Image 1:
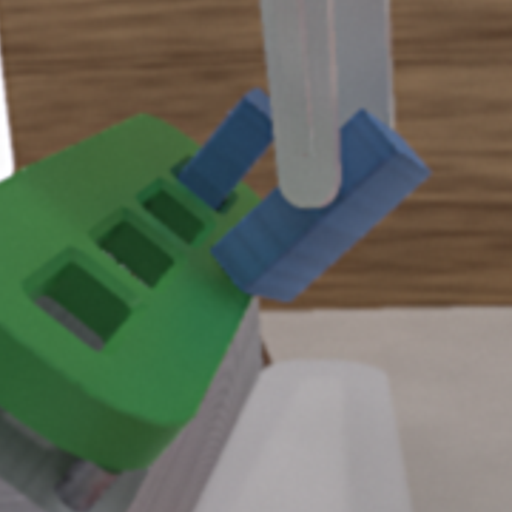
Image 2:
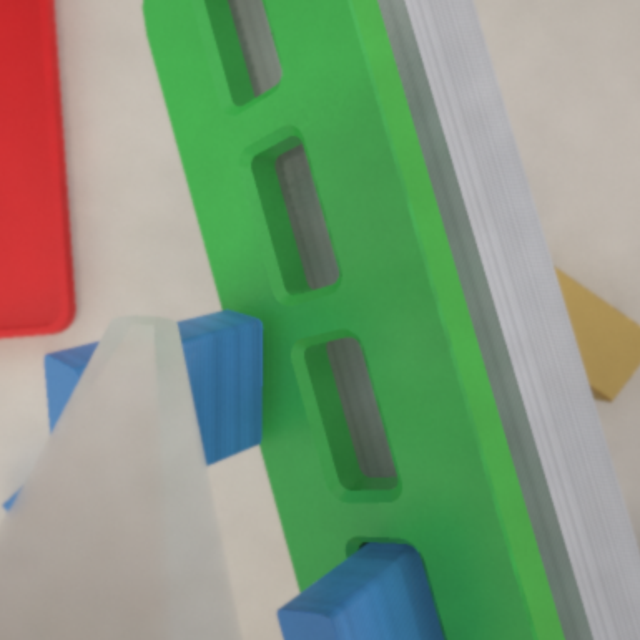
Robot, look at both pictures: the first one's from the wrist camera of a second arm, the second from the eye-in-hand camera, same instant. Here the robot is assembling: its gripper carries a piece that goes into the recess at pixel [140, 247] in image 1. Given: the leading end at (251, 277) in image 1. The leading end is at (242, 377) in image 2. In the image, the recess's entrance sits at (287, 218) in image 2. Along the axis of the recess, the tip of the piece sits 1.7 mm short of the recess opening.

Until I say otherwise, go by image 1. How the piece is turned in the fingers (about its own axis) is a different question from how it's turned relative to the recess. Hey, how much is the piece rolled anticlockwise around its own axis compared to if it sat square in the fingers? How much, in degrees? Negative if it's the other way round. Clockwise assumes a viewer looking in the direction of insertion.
-1

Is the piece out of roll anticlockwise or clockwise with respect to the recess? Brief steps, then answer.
Across its leading end, its midline runs from (234, 256) to (268, 298)
Matched to the recess, that would run from (231, 256) to (270, 297)
So it's rolled about 24° clockwise
Final answer: clockwise

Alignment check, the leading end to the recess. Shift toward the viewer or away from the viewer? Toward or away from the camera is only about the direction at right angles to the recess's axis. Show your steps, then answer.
Image 1: leading end at (251, 277), recess at (140, 247)
Image 2: leading end at (242, 377), recess at (287, 218)
Let g be the gap along the axis, d the offset away from image 1's camera, and s the offset to the right in image 1
s ≈ 16.5 mm
In image 1 it looks 7.9 mm out along the axis: 0.96 g + 0.28 d - 0.01 s = 7.9
In image 2 it looks 26.2 mm across the axis (down is positive): 0.97 d + 0.23 s = 26.2
Solving: g = 1.7 mm, d = 23.1 mm
Final answer: toward

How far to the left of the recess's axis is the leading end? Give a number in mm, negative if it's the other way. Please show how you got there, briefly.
Leading end at (251, 277), recess at (140, 247)
Gap along the axis ≈ 1.7 mm
Pushed straight in, it lands at (245, 284)
Its miss has a component of 103.1 px to the right
Scale that way ≈ 6.25 px/mm
Offset = 103.1 / 6.25 = 16.5 mm
Final answer: -16.5
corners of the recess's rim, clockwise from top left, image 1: (93, 239), (129, 210), (182, 254), (153, 288)
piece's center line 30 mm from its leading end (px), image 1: (379, 159)
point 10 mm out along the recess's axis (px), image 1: (181, 198)
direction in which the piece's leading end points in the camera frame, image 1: [-0.74, 0.65, 0.18]
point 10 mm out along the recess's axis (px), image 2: (245, 222)
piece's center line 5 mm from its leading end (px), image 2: (220, 384)
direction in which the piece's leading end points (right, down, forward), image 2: [0.79, -0.19, 0.59]
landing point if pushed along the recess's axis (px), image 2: (249, 375)

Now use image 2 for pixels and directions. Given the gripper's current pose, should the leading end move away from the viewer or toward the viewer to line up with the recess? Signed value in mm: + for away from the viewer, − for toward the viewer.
-15.4

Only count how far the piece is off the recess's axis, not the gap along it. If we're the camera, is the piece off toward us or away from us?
away from us
